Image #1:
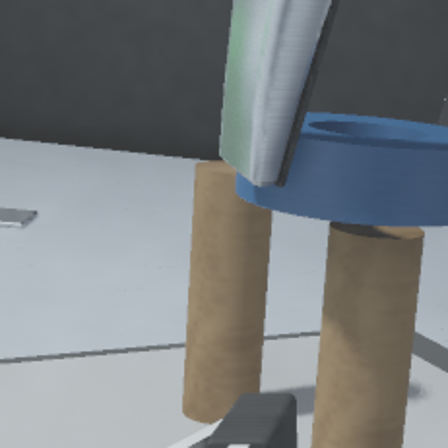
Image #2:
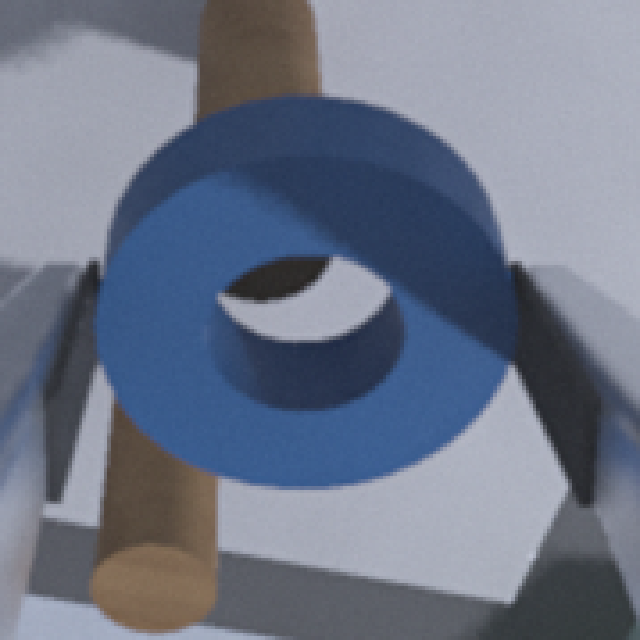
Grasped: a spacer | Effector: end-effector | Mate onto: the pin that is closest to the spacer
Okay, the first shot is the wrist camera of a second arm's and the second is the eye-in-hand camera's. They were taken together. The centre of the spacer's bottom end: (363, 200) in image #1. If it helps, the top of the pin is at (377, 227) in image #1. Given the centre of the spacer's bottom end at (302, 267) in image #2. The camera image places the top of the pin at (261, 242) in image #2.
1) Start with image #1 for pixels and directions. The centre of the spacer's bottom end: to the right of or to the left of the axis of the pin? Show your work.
Leading end at (363, 200), pin at (377, 227)
Gap along the axis ≈ 5.3 mm
Pushed straight on, it lands at (360, 230)
Its miss has a component of 16.5 px left
Scale that way ≈ 5.63 px/mm
Offset = 16.5 / 5.63 = 2.9 mm
Answer: Left

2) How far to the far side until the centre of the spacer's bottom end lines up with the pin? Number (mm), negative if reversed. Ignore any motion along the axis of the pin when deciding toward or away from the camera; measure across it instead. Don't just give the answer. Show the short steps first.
Image #1: leading end at (363, 200), pin at (377, 227)
Image #2: leading end at (302, 267), pin at (261, 242)
Let g be the gap along the axis, d the offset away from image #1's camera, and s the offset to the right in image #1
s ≈ -2.9 mm
In image #1 it looks 4.5 mm out along the axis: 0.98 g + 0.2 d = 4.5
In image #2 it looks 4.6 mm across the axis (right is positive): -0.73 d - 0.68 s = 4.6
Solving: g = 5.3 mm, d = -3.6 mm
Answer: 3.6
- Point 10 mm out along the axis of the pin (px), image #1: (382, 173)
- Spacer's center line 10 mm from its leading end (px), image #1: (367, 144)
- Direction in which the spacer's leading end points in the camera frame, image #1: [-0.10, 0.97, 0.24]
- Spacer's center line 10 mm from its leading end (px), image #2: (304, 321)
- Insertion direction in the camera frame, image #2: [0.02, -0.55, 0.83]
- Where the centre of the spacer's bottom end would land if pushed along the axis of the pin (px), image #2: (300, 240)

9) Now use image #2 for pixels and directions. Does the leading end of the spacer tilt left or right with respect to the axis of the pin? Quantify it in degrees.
0°
